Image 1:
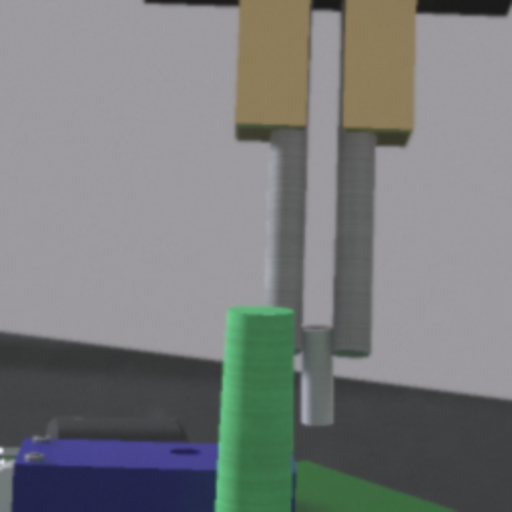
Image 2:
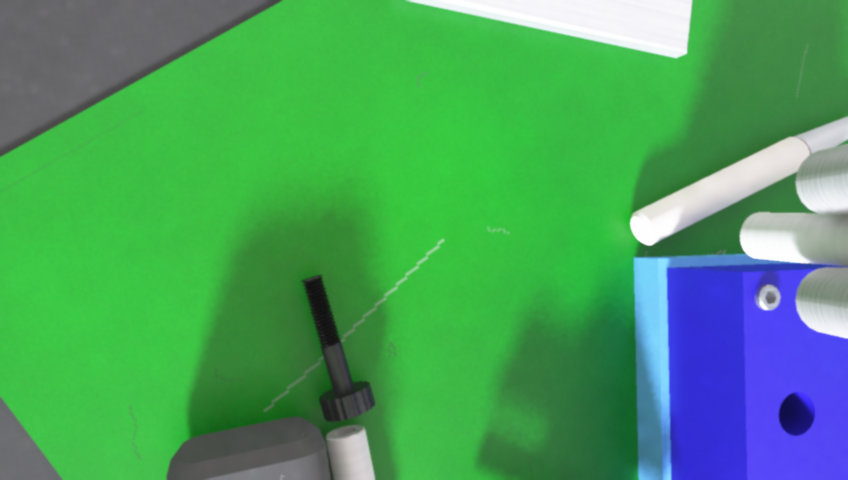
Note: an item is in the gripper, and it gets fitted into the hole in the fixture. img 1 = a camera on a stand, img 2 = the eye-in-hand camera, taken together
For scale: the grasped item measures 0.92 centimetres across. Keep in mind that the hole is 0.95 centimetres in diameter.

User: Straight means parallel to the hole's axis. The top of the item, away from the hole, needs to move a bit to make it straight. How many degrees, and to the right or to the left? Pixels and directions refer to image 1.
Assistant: 3° to the right

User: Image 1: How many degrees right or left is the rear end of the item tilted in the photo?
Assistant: 3° left.

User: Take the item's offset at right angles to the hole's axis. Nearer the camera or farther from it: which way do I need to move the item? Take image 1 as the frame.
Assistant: Nearer the camera.

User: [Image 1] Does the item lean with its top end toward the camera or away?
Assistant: toward

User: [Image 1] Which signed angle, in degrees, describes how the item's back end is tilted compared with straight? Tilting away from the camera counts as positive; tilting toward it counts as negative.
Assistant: -2°

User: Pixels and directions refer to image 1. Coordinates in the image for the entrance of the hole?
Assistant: (185, 451)

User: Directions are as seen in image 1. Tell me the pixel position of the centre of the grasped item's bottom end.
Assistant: (318, 422)

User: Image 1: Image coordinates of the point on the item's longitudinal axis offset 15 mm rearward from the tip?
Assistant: (317, 372)

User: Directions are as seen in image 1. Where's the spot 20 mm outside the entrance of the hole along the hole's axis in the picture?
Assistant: (188, 382)

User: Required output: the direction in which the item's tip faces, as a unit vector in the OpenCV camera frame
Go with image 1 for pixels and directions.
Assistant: [0.01, 1.00, 0.01]

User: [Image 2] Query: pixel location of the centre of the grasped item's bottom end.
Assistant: (759, 235)

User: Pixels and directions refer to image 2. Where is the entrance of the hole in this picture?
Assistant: (797, 413)

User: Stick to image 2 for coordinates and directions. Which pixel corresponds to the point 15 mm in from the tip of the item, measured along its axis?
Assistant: (819, 238)

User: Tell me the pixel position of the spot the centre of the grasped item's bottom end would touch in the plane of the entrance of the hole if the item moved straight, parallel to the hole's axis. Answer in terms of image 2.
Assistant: (735, 235)

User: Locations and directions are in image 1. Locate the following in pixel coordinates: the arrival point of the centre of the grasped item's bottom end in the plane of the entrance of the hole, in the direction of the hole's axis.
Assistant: (317, 446)
